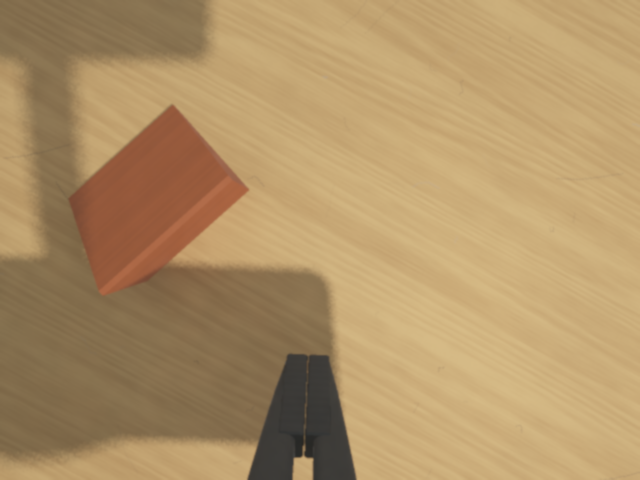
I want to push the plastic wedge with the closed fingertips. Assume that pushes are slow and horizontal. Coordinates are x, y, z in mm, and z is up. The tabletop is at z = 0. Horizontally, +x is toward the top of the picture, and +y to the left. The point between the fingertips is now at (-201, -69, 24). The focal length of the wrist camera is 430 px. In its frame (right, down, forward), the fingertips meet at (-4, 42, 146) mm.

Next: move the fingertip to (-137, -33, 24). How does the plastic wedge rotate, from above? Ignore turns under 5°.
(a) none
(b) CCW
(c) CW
b

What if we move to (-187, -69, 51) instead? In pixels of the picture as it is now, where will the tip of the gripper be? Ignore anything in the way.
(306, 343)
